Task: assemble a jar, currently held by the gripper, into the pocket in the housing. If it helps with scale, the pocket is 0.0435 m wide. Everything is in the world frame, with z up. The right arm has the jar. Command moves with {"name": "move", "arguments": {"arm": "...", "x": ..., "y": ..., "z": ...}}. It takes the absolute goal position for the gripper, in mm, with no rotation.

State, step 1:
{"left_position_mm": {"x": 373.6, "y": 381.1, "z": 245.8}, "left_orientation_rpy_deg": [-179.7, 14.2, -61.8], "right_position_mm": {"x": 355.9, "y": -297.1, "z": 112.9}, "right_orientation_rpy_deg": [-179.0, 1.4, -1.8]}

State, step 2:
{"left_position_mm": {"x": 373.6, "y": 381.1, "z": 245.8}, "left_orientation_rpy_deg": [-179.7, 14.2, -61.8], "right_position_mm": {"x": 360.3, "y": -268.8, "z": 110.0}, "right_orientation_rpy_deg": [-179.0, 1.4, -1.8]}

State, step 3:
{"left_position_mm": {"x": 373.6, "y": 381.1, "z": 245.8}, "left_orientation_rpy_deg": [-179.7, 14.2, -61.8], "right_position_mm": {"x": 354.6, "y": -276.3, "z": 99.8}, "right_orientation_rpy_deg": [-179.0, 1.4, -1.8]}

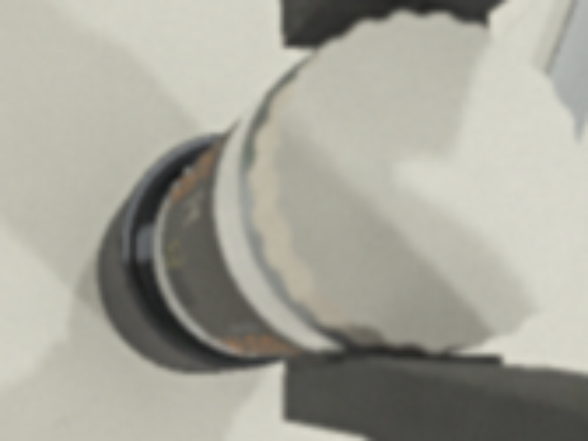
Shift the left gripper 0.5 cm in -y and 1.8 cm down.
{"name": "move", "arguments": {"arm": "left", "x": 373.6, "y": 376.1, "z": 227.8}}

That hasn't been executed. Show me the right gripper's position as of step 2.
{"x": 360.3, "y": -268.8, "z": 110.0}
